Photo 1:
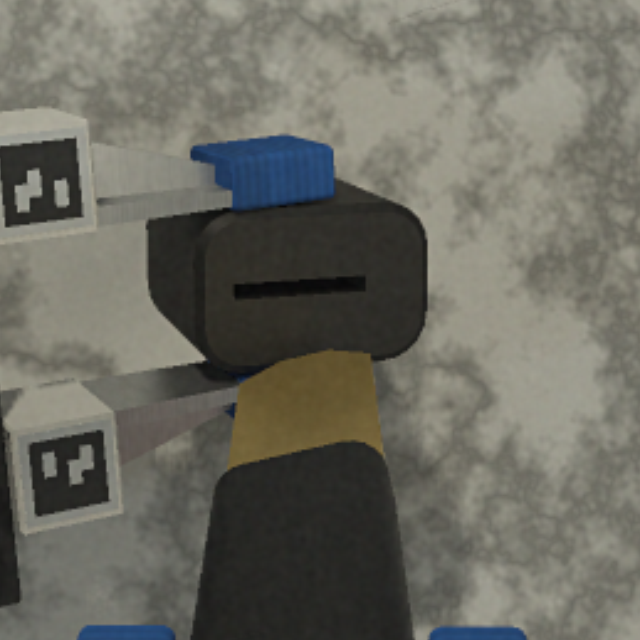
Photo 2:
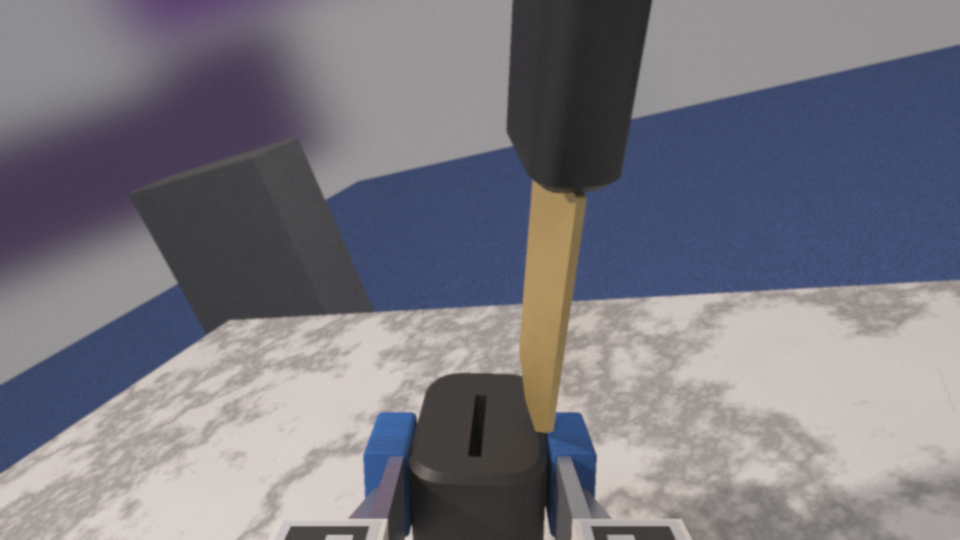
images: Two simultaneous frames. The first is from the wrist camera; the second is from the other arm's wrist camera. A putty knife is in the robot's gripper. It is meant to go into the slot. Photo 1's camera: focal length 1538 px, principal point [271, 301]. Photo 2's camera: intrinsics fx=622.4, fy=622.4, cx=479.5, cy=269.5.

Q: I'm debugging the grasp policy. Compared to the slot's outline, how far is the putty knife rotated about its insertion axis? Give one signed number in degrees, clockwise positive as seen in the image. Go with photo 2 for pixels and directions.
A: -14°
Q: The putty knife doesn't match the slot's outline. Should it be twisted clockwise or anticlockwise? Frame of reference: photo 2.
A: clockwise
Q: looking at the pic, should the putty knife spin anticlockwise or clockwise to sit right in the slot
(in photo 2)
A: clockwise
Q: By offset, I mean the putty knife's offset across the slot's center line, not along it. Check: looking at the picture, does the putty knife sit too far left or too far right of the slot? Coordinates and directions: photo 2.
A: Too far right
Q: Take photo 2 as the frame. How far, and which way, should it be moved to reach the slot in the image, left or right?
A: 11.2 mm left
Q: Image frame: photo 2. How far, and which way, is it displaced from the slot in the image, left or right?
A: 11.2 mm right
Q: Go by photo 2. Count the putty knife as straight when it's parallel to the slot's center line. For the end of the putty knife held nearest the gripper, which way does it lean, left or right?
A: right
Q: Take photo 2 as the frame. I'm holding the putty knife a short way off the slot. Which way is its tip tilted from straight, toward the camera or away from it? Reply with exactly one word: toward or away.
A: away
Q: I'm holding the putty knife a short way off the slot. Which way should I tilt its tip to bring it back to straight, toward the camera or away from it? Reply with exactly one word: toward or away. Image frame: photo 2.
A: toward
